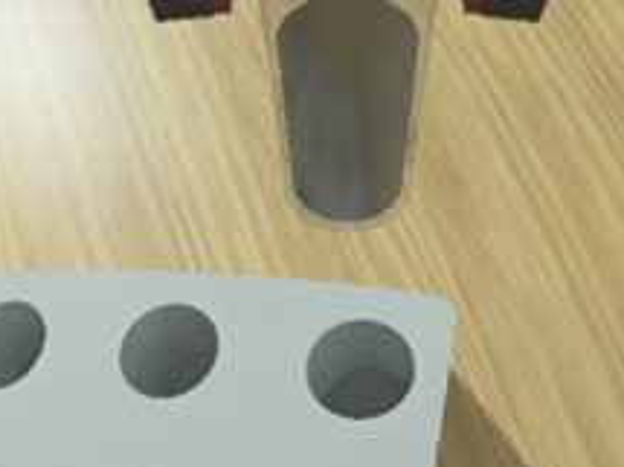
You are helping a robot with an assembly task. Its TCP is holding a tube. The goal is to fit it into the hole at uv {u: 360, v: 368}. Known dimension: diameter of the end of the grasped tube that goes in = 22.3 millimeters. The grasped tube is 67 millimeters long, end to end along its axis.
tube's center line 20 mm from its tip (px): (347, 111)
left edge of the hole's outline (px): (306, 377)
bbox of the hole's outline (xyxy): [305, 319, 416, 420]
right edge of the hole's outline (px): (415, 360)
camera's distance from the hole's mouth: 16.9 cm
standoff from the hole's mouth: 38.2 mm
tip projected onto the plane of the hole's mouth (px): (362, 279)
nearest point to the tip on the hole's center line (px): (345, 289)
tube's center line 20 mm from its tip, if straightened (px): (336, 115)
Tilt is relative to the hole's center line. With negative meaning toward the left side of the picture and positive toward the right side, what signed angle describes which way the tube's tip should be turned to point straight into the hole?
+5°
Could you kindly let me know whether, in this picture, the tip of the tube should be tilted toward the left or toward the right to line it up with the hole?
The tip should be tilted toward the right.
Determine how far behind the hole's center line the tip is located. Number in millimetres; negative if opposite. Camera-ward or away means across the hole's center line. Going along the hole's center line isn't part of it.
20.9
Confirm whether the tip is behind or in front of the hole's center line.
behind
